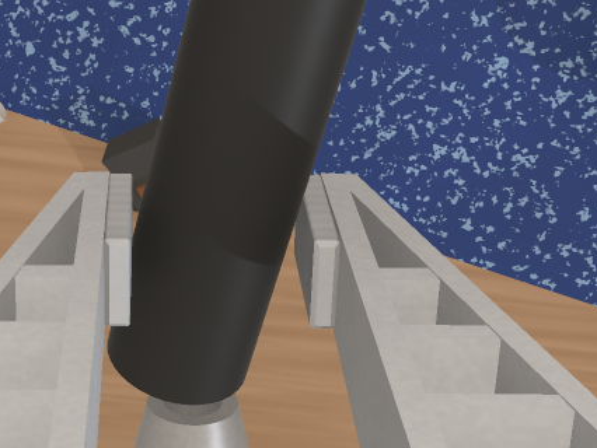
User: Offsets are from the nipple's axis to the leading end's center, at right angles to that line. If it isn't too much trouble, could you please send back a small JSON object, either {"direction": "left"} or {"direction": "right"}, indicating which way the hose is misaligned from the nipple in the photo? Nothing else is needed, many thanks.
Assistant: {"direction": "left"}
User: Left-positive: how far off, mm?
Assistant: 1.9 mm
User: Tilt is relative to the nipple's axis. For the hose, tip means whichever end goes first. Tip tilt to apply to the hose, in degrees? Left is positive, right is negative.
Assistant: -11.6°
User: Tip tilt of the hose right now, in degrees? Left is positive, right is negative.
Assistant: +11.6°
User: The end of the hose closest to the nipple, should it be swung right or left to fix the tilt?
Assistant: It should be swung right.
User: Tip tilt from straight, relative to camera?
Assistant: 11.1° away from the camera.
